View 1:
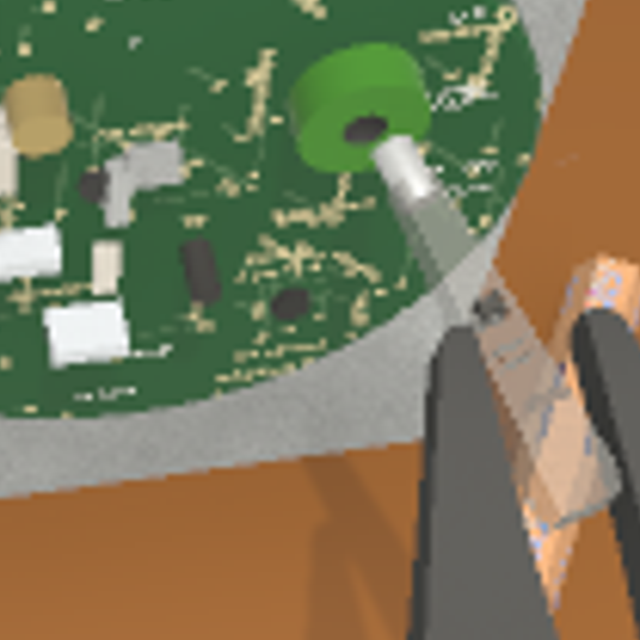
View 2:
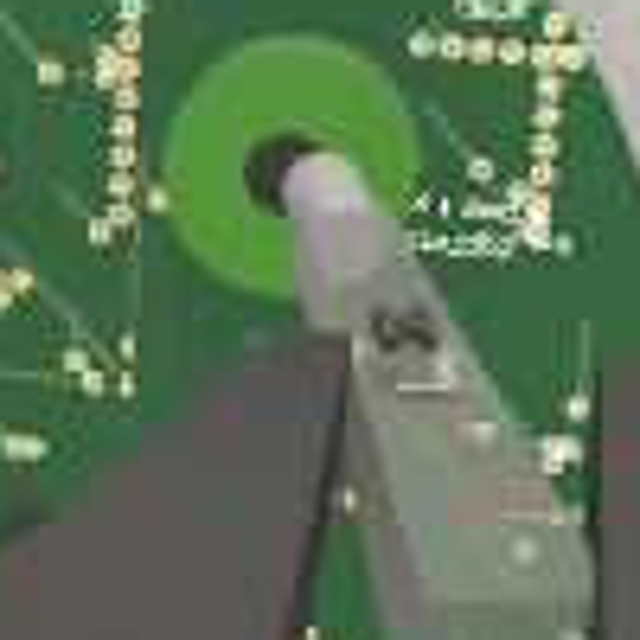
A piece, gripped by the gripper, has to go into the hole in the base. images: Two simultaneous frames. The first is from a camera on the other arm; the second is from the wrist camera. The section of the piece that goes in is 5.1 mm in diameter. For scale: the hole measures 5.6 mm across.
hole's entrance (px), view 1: (365,130)
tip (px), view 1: (390,145)
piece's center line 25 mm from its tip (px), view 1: (485,323)
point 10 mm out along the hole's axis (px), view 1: (383,197)
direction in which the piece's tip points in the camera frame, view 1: [-0.42, -0.89, 0.18]
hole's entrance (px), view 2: (287,175)
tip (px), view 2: (321,187)
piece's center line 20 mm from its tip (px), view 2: (383,342)
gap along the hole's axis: 2.9 mm
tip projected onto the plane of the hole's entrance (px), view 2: (325,177)
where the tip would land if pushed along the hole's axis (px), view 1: (385,126)
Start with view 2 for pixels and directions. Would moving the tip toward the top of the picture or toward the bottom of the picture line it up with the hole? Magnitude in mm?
up, 0.1 mm
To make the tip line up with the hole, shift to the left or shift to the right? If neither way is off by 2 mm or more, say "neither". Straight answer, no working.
left
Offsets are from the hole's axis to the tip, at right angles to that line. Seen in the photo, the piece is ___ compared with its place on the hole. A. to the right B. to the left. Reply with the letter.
A
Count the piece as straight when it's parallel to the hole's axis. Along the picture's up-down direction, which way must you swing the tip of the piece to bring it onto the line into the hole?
Downward
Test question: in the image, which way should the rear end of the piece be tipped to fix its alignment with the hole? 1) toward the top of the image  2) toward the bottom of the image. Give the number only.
1
